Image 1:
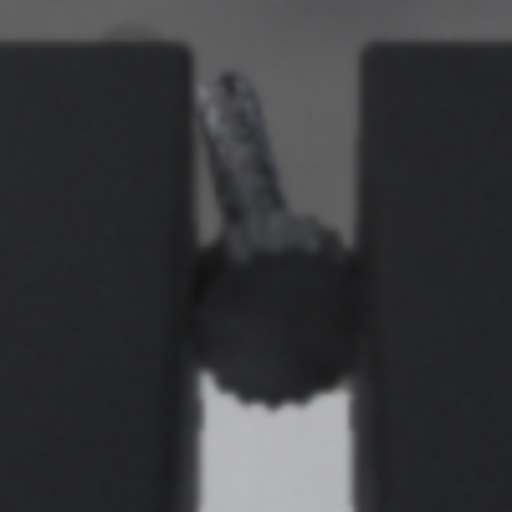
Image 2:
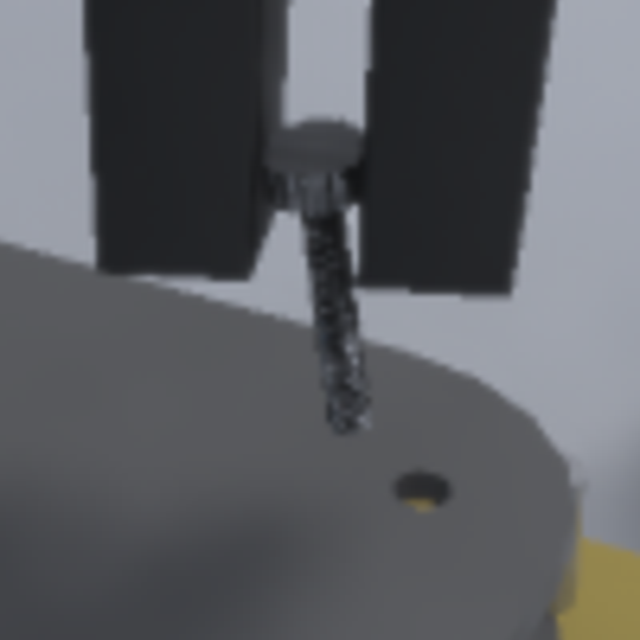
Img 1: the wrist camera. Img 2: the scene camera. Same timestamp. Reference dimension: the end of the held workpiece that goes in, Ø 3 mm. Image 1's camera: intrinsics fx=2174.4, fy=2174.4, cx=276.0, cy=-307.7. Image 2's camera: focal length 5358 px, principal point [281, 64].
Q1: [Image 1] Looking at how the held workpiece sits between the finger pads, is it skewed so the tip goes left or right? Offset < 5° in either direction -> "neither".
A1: left
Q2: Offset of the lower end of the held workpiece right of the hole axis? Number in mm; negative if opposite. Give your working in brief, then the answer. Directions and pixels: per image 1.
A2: Tip at [225, 98], hole at [132, 60]
Gap along the axis ≈ 5.0 mm
Pushed straight in, it lands at [229, 57]
Its miss has a component of 95.2 px right
Scale that way ≈ 19.7 px/mm
Offset = 95.2 / 19.7 = 4.8 mm
So: 4.8
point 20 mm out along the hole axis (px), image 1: [95, 252]
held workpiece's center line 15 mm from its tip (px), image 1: [262, 248]
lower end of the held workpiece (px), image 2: [350, 423]
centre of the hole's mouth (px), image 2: [421, 489]
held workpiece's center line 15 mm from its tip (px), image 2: [325, 232]
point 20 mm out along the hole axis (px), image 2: [434, 237]
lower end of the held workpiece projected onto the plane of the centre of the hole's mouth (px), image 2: [347, 485]
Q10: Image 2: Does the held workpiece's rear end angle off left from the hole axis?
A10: yes
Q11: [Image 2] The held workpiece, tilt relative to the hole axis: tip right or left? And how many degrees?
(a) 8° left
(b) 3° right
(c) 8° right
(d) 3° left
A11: c
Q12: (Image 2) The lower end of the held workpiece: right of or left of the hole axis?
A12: left
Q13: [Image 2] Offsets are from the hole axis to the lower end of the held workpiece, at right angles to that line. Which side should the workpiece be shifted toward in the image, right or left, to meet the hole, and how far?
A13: Right, 4.9 mm
